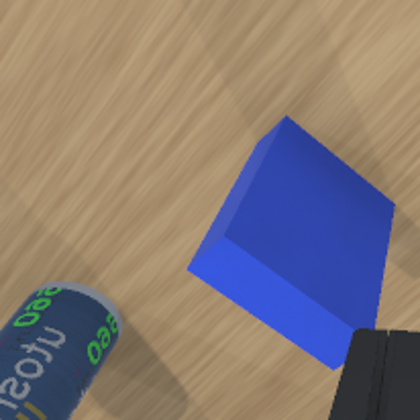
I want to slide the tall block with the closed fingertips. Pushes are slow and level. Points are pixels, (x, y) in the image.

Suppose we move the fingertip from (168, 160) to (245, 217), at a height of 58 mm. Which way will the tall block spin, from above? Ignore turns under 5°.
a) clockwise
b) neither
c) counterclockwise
b
